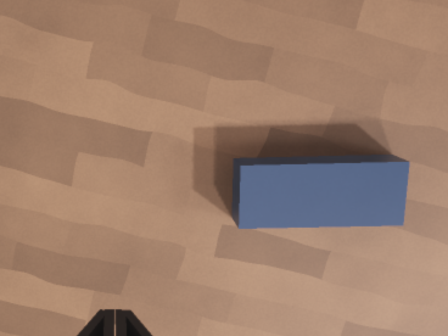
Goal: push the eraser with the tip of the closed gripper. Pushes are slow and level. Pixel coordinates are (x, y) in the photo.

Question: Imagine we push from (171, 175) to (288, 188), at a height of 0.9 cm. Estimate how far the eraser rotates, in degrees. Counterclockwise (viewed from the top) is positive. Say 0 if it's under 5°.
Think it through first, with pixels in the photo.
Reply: In the photo, it goes mostly right.
The center of mass is at (316, 191).
The push's line passes through the center of mass.
Pushing right, through the center of mass, slides it with almost no turn.
Answer: 0
